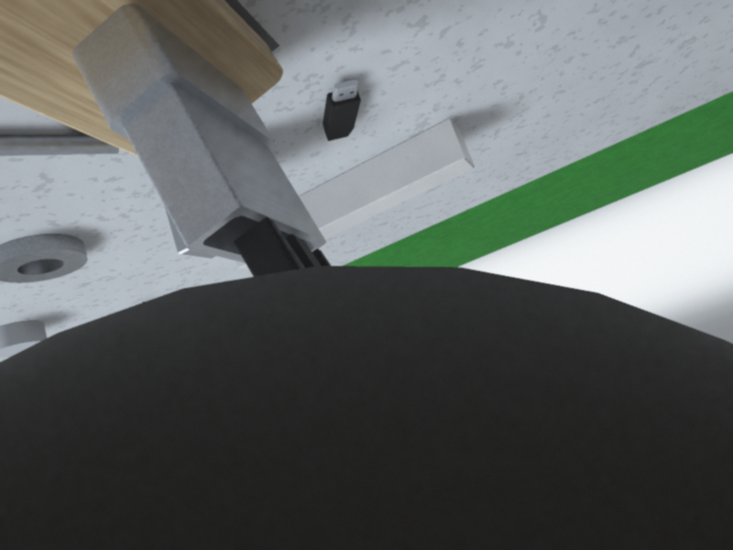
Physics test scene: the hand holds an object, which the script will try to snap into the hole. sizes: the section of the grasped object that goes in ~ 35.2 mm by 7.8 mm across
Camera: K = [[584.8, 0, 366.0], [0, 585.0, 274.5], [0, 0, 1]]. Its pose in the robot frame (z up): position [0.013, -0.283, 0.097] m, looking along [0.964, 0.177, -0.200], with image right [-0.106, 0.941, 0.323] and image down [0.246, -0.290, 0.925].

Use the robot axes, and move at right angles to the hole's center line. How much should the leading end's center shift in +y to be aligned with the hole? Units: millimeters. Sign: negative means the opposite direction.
-2

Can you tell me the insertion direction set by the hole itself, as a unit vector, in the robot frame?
[0.09, -0.20, -0.98]

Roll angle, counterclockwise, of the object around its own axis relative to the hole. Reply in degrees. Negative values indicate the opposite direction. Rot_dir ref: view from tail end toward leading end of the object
-5

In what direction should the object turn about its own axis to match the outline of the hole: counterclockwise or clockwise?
Counterclockwise

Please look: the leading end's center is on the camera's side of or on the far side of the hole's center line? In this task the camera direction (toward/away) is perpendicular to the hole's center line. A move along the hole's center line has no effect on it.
Camera's side

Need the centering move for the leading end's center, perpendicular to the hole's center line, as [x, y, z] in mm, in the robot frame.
[1.1, -2.3, 0.6]

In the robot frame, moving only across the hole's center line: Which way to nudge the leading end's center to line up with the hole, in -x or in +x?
+x

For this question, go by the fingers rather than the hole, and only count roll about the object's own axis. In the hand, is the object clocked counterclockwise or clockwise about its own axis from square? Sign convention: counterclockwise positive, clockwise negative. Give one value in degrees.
0

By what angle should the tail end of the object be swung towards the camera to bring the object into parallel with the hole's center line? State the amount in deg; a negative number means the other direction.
-1

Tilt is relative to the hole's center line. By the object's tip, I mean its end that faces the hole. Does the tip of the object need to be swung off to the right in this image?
Yes.

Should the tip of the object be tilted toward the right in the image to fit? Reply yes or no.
yes
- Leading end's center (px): (282, 247)
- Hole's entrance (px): (267, 244)
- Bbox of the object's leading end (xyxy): [232, 216, 322, 271]
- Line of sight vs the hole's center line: 68°
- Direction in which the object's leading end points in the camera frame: [-0.54, -0.80, 0.26]
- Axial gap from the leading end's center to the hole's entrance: 2 mm
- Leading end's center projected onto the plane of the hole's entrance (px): (276, 237)
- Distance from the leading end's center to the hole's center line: 3 mm
